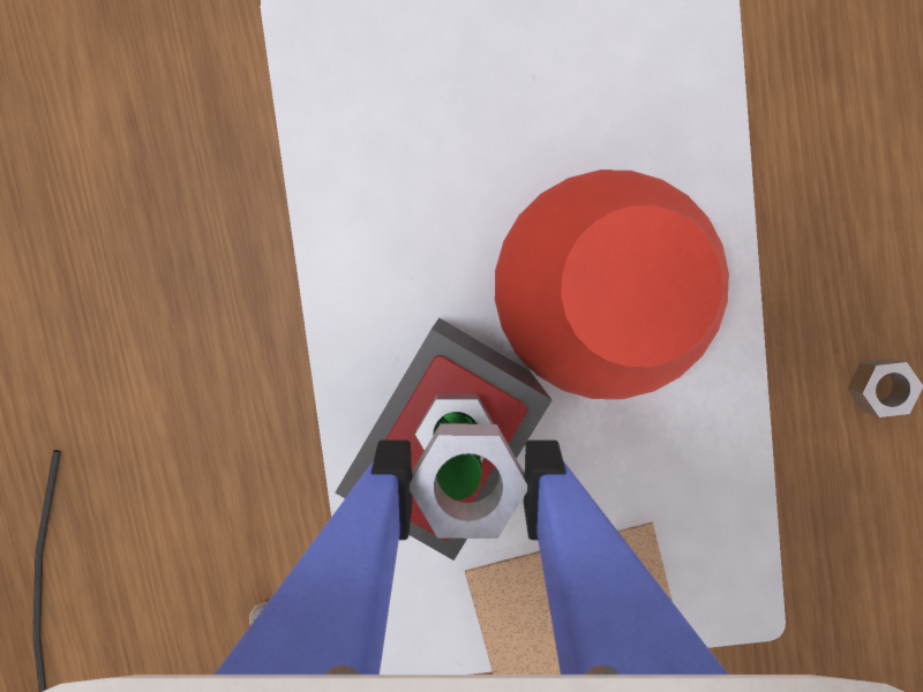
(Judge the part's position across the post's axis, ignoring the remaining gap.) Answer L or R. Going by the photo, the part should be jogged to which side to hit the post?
L
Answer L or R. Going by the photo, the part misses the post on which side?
R
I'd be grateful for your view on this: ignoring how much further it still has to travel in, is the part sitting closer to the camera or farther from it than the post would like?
closer
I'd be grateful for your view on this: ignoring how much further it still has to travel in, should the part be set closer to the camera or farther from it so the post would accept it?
farther
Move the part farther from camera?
Yes
